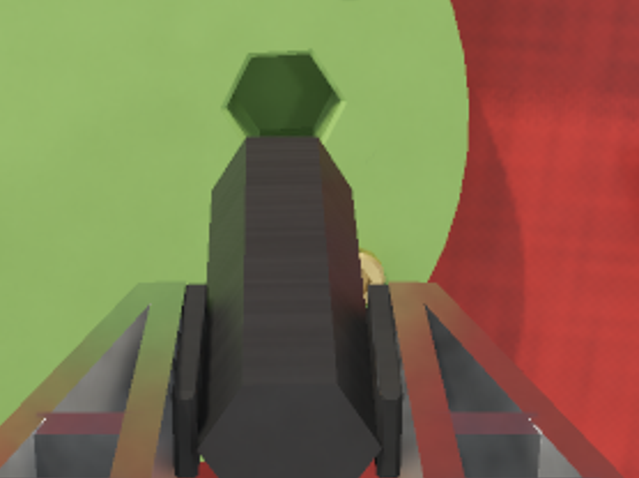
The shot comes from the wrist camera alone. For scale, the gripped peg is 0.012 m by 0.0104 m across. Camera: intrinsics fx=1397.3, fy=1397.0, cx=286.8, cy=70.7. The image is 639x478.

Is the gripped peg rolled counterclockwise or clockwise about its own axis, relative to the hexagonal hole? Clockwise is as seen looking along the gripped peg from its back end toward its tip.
clockwise
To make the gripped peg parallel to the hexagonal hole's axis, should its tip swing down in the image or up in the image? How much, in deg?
down, 14 degrees
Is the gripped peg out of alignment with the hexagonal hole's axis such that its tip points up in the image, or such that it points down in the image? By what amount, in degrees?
up, 14 degrees
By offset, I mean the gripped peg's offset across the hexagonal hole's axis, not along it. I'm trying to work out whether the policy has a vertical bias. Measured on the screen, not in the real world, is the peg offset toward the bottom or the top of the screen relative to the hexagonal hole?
Top
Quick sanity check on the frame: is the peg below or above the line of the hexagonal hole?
Above
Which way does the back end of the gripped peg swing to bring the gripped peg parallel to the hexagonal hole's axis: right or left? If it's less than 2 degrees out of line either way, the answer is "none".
none
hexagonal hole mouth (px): (283, 105)
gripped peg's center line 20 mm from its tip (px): (286, 332)
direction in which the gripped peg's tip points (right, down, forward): [-0.02, -0.44, 0.90]
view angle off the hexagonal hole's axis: 14 degrees
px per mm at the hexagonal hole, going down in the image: 8.9
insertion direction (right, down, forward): [0.00, -0.22, 0.98]
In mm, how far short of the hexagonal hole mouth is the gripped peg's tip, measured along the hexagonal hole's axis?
Can't tell exactly when looking along the axis: roughly 21 to 37 mm. A look from the side would help.
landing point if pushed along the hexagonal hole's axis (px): (283, 98)
